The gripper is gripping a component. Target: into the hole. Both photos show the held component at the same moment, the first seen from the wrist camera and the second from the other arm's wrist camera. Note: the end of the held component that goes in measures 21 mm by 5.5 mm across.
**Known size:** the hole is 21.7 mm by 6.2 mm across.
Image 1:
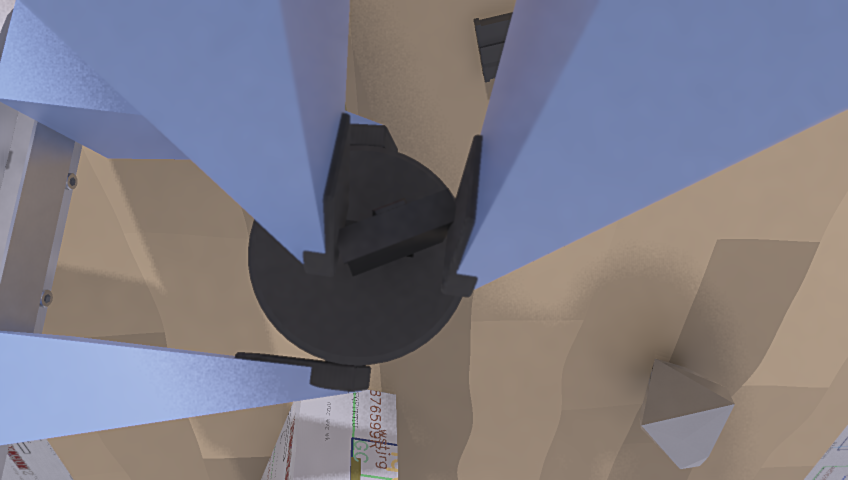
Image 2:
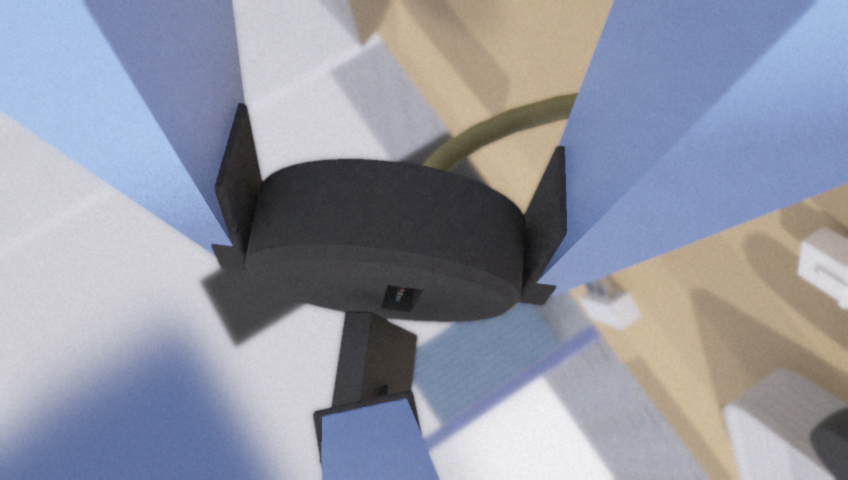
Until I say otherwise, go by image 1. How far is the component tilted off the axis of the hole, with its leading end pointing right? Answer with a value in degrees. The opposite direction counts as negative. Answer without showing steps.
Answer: 0
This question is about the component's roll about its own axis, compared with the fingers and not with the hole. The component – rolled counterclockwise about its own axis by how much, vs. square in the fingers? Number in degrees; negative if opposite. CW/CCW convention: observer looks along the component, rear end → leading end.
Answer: +30
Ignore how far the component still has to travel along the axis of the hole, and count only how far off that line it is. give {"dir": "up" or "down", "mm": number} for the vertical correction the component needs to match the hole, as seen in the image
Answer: {"dir": "up", "mm": 3}
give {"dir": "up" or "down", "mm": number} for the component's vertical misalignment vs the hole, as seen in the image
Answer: {"dir": "down", "mm": 3}
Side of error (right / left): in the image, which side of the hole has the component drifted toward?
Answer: Right
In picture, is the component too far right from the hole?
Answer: Yes
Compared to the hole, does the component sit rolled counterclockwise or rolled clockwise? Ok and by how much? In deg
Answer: Counterclockwise, 30°
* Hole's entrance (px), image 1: (367, 236)
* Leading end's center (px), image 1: (393, 247)
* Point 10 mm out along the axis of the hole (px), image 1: (366, 228)
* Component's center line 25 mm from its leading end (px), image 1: (396, 226)
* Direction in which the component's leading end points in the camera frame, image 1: [-0.07, 0.17, 0.98]
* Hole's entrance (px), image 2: (400, 299)
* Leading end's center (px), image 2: (384, 323)
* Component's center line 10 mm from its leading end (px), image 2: (377, 375)
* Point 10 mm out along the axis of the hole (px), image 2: (393, 353)
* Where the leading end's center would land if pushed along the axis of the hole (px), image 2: (386, 304)
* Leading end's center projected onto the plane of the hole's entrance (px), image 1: (393, 250)
